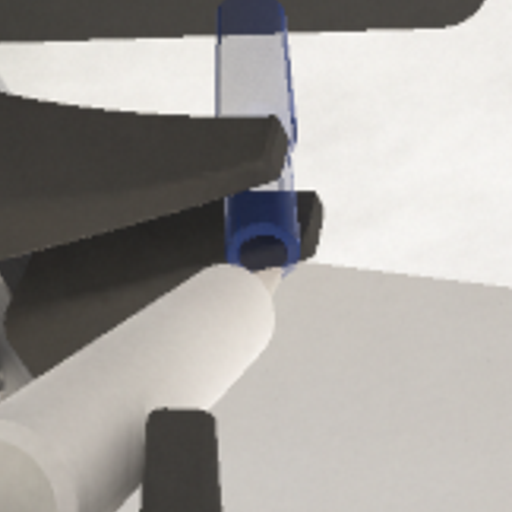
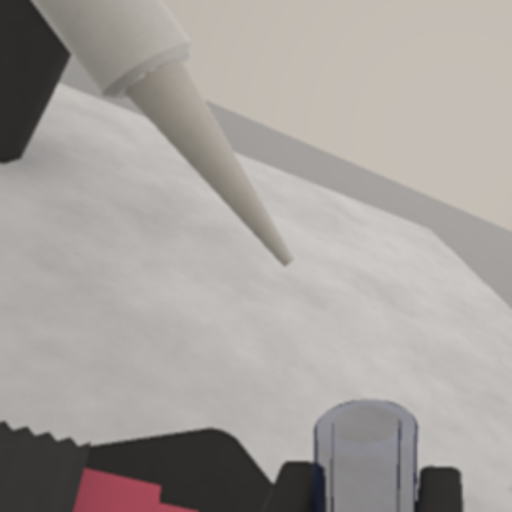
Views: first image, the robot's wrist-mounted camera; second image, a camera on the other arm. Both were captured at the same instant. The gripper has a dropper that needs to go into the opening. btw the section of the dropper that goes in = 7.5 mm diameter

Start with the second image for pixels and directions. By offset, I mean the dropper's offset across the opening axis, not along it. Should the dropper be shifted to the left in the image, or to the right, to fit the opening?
It should be shifted to the right.
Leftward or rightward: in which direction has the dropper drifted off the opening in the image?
Leftward
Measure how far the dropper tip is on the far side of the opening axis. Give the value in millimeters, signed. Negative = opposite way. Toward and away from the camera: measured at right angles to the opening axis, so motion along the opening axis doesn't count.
7.9
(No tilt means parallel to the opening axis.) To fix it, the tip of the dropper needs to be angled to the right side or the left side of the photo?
It needs to be angled to the left side.
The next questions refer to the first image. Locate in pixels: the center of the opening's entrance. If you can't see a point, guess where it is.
[263, 254]
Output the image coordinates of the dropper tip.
[277, 271]
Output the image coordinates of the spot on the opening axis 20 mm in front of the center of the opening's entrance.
[268, 347]
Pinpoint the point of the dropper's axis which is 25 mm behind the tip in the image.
[235, 307]
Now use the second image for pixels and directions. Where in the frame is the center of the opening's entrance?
[366, 423]
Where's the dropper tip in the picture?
[288, 262]
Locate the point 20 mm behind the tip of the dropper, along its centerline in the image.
[193, 130]
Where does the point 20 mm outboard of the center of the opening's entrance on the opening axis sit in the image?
[368, 262]
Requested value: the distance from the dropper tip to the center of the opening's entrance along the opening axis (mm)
17.6 mm
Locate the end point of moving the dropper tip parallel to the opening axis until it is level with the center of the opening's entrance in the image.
[289, 395]
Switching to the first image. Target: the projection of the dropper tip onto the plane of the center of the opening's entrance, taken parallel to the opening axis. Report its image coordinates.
[271, 194]
